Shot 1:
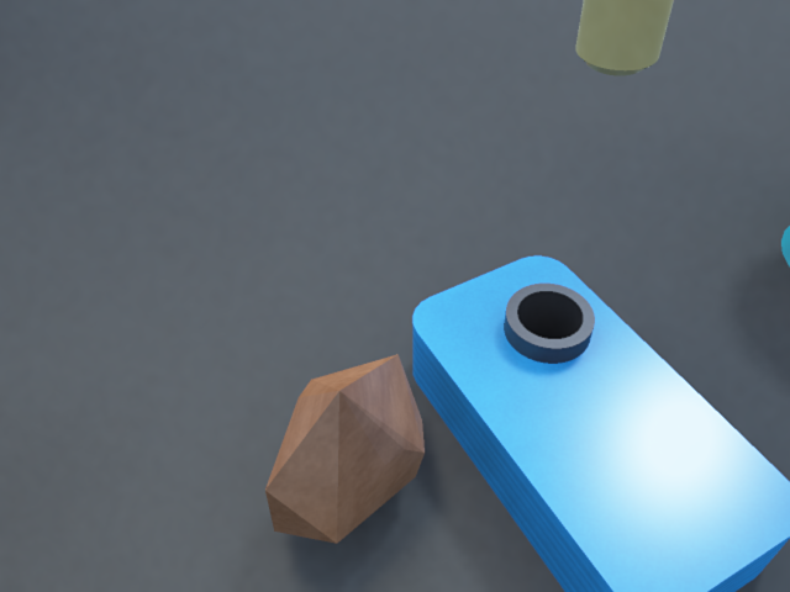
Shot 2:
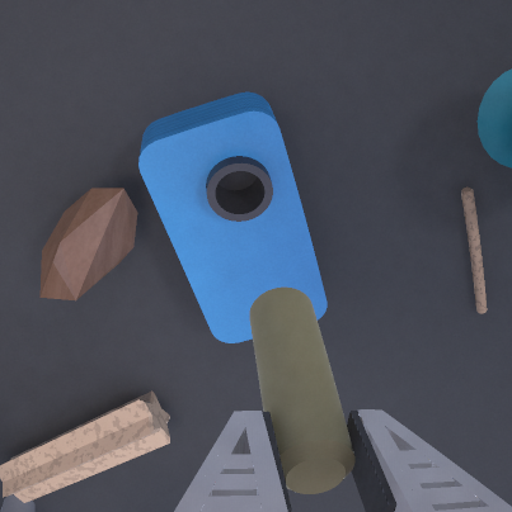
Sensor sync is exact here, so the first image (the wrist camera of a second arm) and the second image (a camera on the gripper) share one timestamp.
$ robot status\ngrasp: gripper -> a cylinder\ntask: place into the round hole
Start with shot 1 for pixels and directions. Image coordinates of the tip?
(614, 61)
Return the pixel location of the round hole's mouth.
(550, 314)
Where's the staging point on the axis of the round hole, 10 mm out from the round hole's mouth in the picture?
(556, 283)
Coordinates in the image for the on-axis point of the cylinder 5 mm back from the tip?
(620, 33)
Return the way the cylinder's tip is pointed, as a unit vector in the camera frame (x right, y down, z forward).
[0.02, 0.71, 0.71]
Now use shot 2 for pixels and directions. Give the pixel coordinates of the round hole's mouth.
(240, 193)
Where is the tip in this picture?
(280, 308)
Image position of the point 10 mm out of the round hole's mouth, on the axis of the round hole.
(242, 208)
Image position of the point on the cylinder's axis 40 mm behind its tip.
(310, 452)
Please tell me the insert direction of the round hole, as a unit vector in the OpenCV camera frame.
[-0.03, -0.71, 0.70]
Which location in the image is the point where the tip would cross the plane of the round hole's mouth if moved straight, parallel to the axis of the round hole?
(252, 184)
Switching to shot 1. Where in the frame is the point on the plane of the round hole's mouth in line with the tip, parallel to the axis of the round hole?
(561, 303)
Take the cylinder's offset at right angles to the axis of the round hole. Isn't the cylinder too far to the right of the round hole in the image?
Yes
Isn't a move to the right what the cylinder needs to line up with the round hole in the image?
No
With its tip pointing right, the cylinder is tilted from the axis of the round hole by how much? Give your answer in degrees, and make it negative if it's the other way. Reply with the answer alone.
0
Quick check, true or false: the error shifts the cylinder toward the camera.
False
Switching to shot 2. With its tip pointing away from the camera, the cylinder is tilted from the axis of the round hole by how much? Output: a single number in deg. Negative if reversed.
1
